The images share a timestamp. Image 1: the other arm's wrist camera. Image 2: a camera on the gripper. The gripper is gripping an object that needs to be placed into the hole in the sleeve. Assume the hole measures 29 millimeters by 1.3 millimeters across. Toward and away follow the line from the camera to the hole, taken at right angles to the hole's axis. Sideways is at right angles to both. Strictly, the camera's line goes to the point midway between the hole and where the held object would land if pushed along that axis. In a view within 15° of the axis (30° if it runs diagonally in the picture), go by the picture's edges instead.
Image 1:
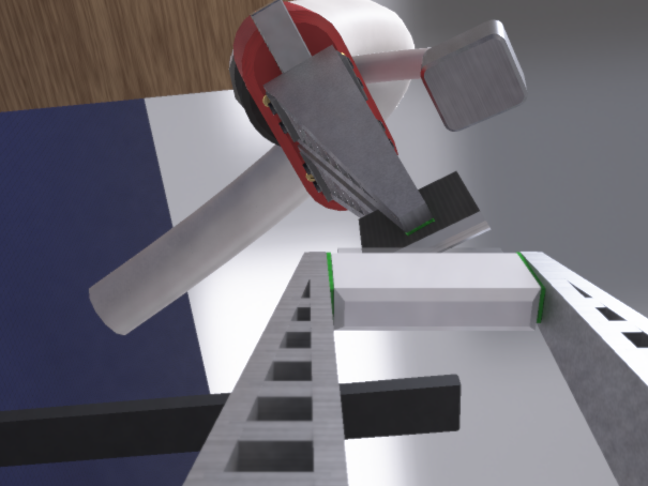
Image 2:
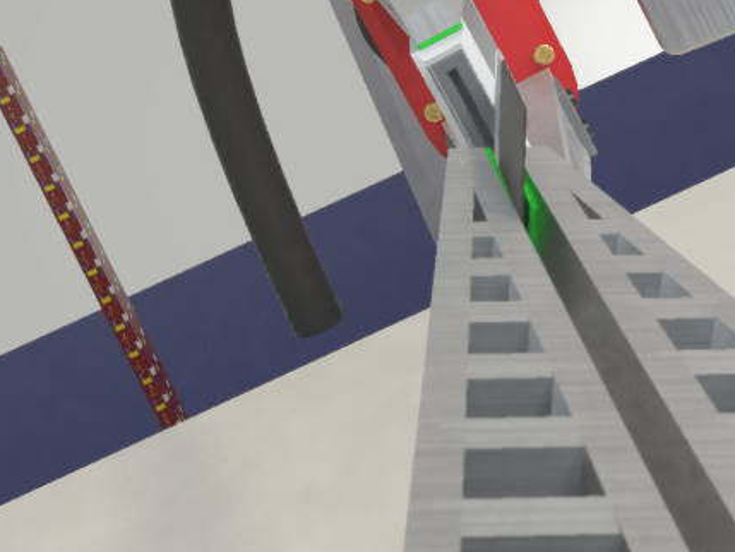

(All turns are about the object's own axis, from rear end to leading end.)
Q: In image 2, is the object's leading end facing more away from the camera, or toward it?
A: Away

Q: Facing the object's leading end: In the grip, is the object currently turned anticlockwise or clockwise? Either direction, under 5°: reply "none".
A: none
